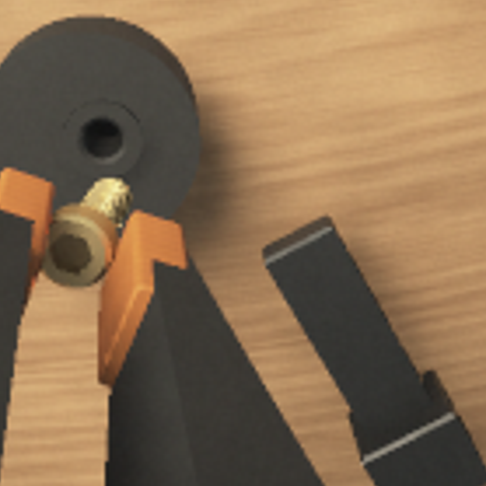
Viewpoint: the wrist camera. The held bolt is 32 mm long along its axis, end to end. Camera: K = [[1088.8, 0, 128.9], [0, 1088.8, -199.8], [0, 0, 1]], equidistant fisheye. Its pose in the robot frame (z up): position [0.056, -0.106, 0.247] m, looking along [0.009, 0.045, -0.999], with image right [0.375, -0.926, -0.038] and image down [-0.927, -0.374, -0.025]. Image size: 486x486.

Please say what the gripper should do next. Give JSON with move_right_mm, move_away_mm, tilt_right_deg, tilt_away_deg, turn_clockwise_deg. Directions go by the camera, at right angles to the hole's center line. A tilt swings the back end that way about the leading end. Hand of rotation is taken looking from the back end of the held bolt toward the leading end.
{"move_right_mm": -3.8, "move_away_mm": 0.3, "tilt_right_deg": 8, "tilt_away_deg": 2, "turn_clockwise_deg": 0}
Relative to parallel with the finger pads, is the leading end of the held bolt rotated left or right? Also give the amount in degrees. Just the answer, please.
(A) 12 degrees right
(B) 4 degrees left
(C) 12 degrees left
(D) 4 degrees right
A
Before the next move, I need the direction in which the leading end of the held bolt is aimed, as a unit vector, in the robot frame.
[0.00, -0.15, -0.99]
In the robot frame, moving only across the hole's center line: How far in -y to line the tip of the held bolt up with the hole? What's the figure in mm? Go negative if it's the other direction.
-3.7
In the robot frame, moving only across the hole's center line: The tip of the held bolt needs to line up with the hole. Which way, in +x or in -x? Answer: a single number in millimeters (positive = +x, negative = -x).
-1.1
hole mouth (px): (102, 141)
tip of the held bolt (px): (111, 198)
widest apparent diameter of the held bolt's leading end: 42 px
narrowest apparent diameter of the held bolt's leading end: 39 px
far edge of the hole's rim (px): (98, 159)
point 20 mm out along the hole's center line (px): (96, 169)
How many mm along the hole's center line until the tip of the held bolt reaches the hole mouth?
Unclear from this far: probably 22 to 46 mm. A closer look would settle it.
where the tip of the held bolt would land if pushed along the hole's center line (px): (120, 143)
